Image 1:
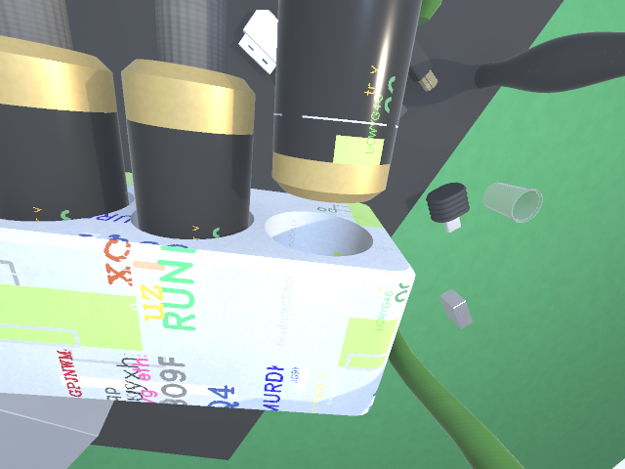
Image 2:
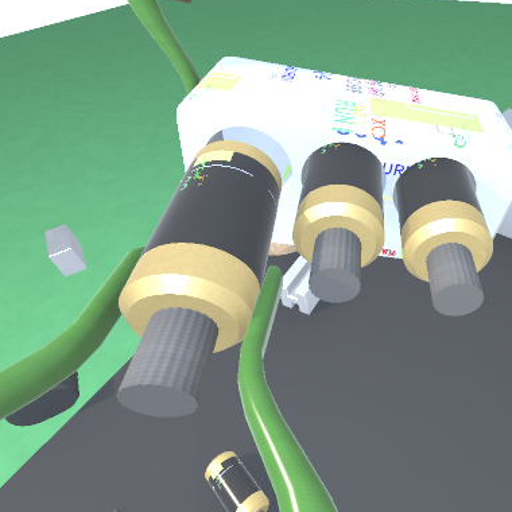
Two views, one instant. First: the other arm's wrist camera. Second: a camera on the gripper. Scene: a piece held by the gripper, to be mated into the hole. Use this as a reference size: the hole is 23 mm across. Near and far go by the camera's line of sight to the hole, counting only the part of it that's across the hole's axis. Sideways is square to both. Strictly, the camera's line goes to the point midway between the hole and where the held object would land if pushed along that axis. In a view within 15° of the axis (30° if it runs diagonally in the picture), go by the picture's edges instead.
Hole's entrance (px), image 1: [319, 230]
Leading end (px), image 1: [327, 190]
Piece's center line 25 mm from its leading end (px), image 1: [345, 30]
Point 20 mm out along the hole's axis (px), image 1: [335, 130]
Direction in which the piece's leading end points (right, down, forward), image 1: [-0.09, 0.92, 0.37]
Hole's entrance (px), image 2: [248, 167]
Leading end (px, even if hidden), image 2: [239, 175]
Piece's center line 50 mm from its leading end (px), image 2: [169, 369]
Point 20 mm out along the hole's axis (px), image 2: [227, 213]
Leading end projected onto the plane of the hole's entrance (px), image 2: [248, 155]
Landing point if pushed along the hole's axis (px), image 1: [319, 237]
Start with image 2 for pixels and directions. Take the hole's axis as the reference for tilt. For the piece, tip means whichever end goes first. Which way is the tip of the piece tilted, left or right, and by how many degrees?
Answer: Left, 3 degrees
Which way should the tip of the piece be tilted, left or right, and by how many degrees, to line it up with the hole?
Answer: Right, 3 degrees
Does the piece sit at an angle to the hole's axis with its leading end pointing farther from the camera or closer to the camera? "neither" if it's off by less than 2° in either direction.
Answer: neither
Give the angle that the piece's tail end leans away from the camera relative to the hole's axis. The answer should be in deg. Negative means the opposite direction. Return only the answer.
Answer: 0
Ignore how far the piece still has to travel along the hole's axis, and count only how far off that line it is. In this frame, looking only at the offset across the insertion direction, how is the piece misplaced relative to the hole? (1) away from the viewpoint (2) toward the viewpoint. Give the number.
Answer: 2
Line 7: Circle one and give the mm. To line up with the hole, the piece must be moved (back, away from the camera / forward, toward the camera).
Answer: Back, away from the camera, 3.4 mm
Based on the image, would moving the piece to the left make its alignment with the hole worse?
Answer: Yes
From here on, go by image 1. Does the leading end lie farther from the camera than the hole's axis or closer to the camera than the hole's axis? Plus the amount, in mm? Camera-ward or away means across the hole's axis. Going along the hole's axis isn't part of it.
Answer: Closer, 3.6 mm
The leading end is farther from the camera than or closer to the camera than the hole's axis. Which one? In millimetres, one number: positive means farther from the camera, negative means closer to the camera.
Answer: -3.6
